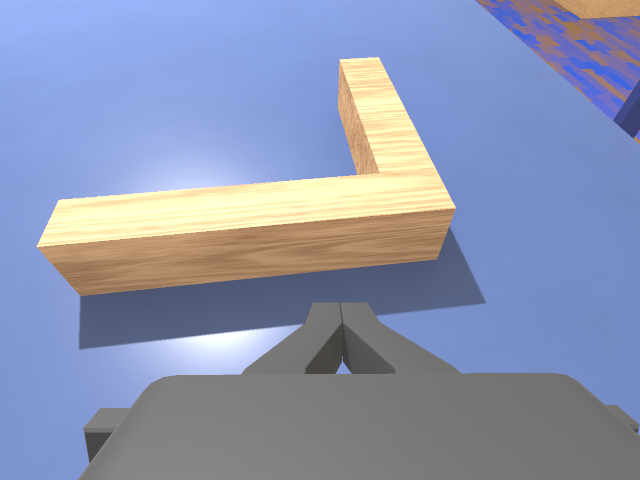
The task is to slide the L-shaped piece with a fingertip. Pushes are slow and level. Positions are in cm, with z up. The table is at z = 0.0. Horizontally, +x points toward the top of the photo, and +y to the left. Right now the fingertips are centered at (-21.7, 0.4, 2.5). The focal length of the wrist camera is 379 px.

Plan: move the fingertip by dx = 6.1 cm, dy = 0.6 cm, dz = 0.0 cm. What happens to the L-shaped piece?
It slides along with almost no turn.
